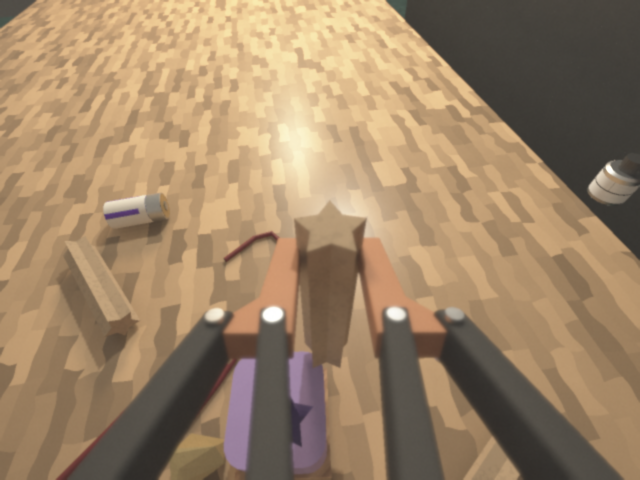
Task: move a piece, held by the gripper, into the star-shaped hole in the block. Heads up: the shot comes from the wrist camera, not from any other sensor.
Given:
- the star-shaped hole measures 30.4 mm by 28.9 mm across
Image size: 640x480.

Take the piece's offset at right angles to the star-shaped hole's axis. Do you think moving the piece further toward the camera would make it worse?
No
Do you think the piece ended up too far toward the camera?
No
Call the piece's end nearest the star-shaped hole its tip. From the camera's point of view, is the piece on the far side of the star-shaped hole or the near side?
The far side
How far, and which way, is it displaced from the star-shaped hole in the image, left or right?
29.6 mm right
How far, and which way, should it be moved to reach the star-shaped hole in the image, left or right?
29.6 mm left
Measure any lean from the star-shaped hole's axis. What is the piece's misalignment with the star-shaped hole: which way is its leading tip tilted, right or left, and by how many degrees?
Left, 2 degrees
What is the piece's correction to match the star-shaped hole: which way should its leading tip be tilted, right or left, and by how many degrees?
Right, 2 degrees
